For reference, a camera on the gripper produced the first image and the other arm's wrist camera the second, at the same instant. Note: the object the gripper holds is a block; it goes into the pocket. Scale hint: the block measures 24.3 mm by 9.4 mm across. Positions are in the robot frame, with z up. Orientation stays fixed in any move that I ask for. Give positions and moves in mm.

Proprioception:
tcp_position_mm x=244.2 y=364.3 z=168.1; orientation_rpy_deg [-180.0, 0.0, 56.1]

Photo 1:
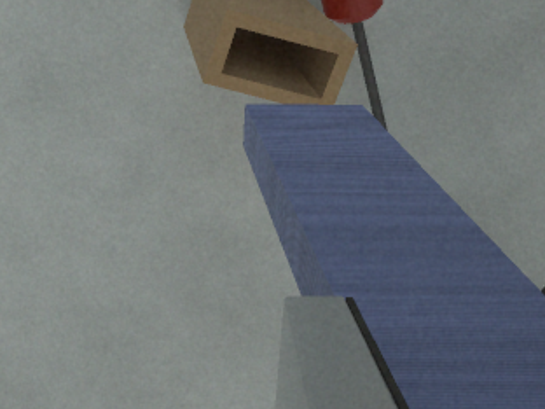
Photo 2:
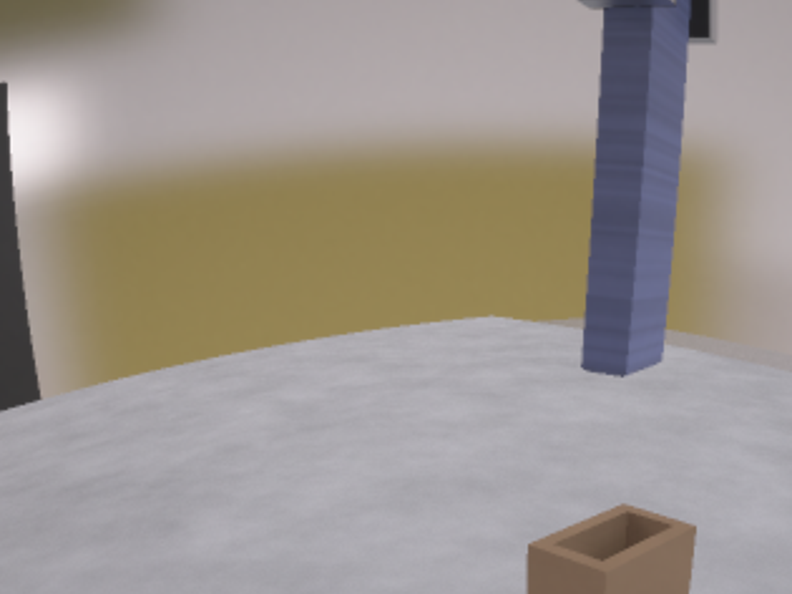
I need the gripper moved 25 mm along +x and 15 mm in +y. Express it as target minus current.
x=25.0 y=15.0 z=0.0
